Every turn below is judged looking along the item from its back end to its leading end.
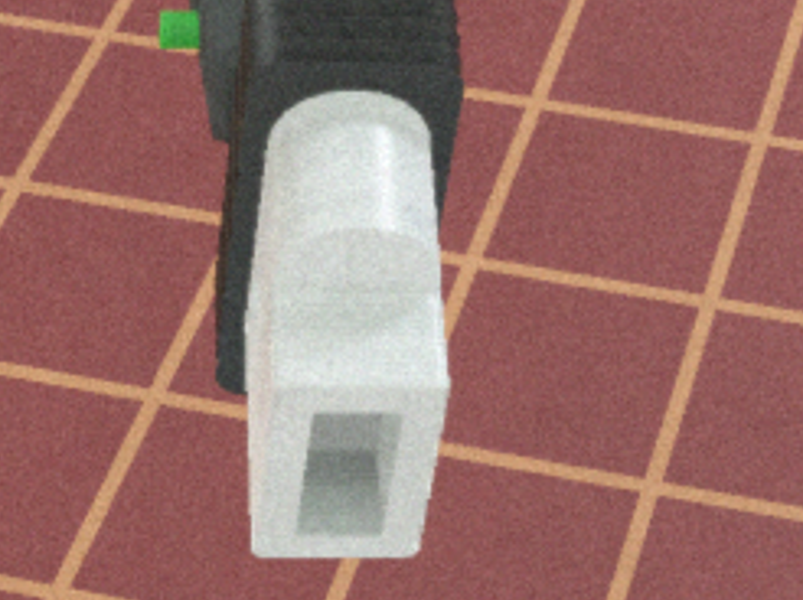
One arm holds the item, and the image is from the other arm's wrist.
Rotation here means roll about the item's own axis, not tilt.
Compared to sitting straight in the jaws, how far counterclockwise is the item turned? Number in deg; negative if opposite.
4.8
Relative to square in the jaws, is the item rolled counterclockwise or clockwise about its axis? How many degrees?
4.8° counterclockwise
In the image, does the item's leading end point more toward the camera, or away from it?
toward
